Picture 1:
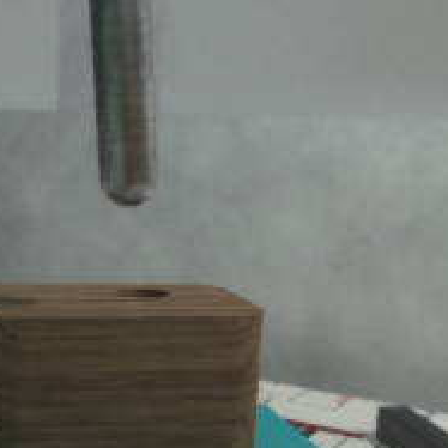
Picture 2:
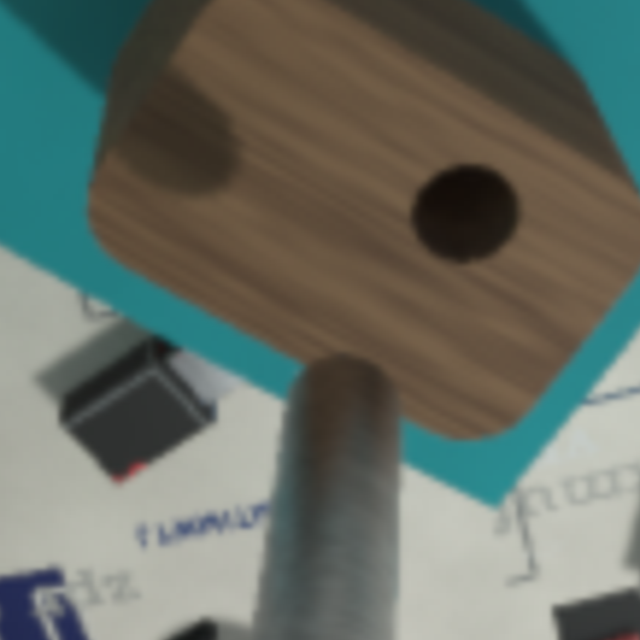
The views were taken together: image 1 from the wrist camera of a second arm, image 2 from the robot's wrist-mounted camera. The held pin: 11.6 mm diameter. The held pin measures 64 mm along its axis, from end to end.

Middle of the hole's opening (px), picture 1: (142, 293)
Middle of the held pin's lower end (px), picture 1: (130, 206)
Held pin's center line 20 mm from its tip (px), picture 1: (125, 103)
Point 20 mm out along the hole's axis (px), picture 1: (146, 201)
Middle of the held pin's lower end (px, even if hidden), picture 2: (345, 384)
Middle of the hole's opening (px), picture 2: (466, 214)
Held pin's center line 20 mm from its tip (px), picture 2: (336, 489)
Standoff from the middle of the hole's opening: 0.0202 m
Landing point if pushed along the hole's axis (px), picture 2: (335, 291)
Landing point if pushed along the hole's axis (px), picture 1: (126, 306)
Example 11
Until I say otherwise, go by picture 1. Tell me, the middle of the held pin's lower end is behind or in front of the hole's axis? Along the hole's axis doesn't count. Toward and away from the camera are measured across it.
In front
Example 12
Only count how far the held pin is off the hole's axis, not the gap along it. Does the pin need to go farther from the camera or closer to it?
Farther from the camera, by 16.7 mm.
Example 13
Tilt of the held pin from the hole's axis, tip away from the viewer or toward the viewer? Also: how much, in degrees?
3° away
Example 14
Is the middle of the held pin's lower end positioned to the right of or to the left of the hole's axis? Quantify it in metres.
0.0032 m left
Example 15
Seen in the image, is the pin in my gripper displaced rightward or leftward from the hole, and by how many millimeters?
Leftward, 3.2 mm
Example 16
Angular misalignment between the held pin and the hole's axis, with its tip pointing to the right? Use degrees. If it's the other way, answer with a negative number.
5
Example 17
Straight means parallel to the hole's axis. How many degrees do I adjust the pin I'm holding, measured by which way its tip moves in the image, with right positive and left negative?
-5°
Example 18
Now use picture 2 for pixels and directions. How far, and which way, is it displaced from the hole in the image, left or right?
15.7 mm left
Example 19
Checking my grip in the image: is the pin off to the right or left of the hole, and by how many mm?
Left, 15.7 mm
